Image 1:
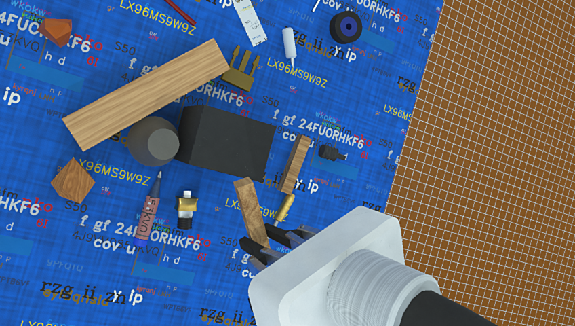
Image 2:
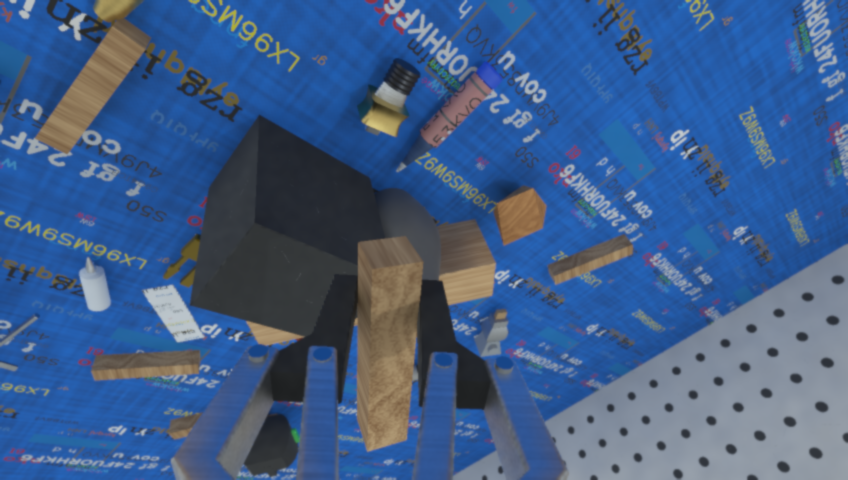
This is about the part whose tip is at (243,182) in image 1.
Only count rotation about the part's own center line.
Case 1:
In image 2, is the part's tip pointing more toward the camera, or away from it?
Away
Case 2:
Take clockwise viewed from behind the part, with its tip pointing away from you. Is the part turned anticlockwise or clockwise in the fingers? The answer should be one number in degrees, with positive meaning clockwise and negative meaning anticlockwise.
-20
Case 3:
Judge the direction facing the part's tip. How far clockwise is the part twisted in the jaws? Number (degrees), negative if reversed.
+20
